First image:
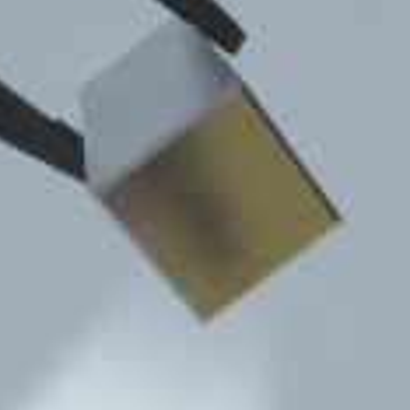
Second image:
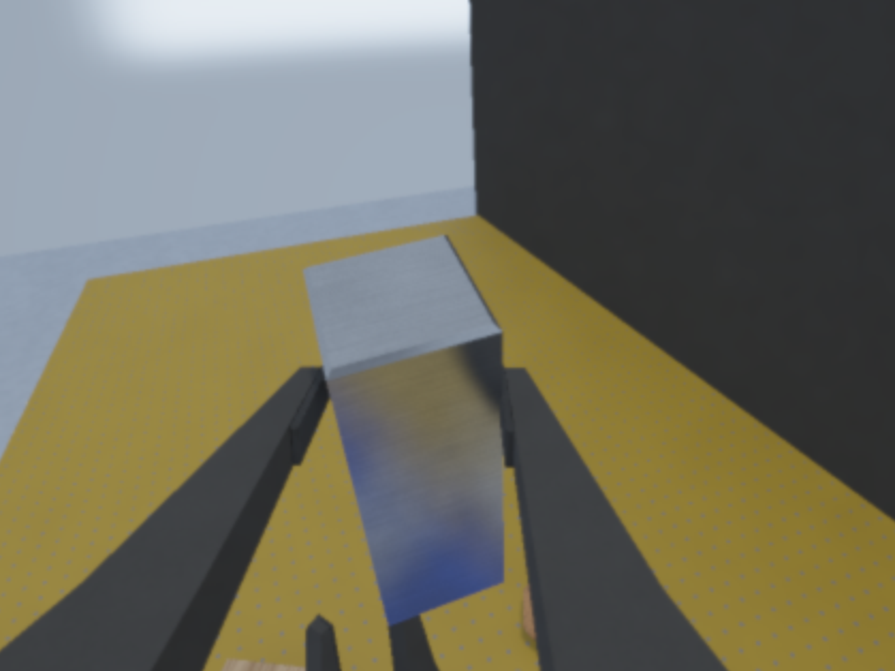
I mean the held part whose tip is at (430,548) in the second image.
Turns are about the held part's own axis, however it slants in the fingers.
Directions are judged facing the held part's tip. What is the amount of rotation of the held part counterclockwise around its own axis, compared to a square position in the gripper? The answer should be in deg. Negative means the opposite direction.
-19
